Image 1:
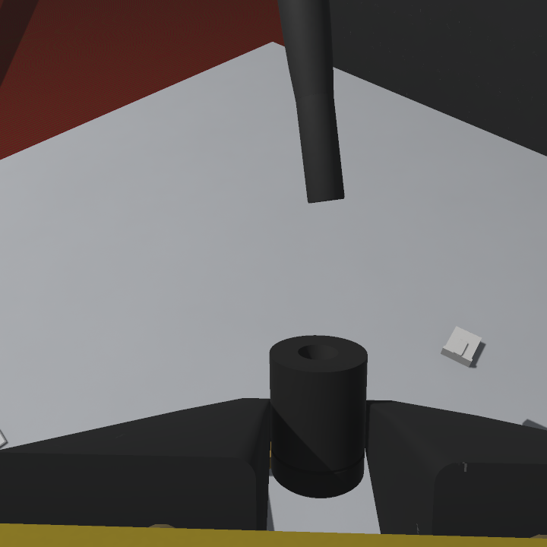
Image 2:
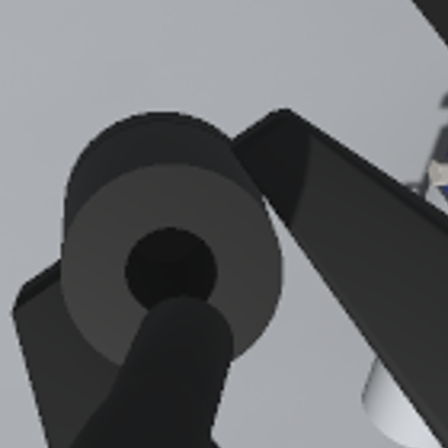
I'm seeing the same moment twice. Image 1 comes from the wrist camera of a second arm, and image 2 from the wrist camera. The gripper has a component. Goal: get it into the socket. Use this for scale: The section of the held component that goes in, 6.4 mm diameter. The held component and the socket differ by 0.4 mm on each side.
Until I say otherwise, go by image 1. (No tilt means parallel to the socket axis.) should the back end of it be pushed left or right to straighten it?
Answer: right

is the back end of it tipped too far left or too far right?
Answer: left
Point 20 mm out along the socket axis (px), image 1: [318, 242]

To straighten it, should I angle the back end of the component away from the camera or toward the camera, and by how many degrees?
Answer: Toward the camera, 4 degrees

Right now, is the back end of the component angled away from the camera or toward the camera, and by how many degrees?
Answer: Away from the camera, 4 degrees

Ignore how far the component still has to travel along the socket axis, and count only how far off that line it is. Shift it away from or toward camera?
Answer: Toward

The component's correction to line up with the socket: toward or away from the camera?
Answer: Toward
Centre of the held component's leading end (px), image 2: [186, 341]
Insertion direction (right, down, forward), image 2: [0.12, -0.17, 0.98]
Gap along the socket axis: 26.8 mm
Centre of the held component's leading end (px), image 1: [326, 201]
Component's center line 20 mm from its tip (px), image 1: [312, 80]
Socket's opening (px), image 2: [171, 272]
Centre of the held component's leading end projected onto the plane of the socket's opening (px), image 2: [171, 244]
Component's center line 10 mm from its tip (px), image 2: [169, 387]
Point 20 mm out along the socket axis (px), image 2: [181, 345]
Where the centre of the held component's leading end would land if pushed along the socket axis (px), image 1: [324, 348]
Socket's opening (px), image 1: [318, 351]
